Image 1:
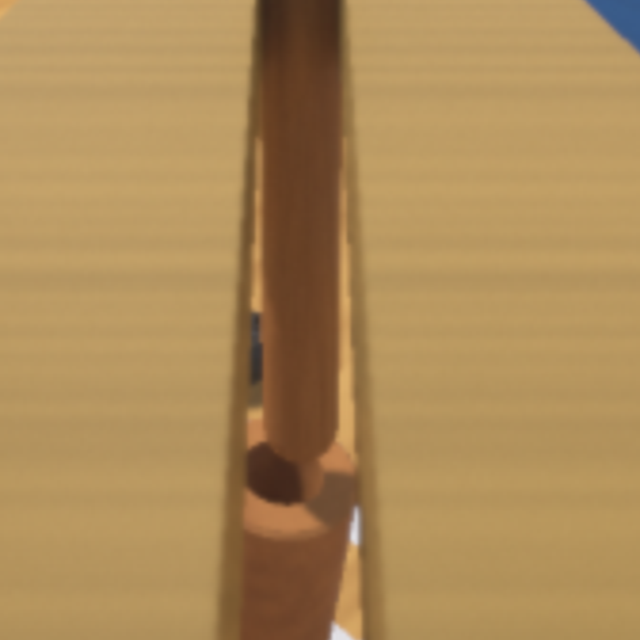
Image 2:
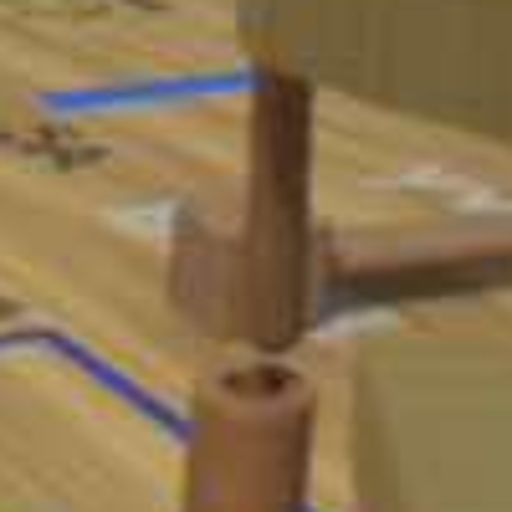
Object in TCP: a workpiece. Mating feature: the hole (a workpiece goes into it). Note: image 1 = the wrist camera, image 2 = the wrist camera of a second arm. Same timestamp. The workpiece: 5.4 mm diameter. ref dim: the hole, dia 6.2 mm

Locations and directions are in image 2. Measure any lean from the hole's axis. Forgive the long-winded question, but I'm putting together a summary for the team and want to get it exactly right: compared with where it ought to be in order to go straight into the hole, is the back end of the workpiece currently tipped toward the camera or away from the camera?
Toward
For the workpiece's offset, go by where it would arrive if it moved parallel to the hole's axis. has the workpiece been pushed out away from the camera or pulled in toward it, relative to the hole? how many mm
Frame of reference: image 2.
pushed out away from the camera, 1 mm
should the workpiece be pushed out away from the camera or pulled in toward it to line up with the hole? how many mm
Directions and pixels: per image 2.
pulled in toward the camera, 1 mm
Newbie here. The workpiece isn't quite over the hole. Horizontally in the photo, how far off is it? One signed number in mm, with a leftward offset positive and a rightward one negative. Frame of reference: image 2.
-1 mm
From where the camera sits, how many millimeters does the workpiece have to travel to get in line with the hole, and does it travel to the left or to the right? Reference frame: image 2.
1 mm, to the left
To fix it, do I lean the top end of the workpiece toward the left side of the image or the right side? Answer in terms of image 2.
Right side
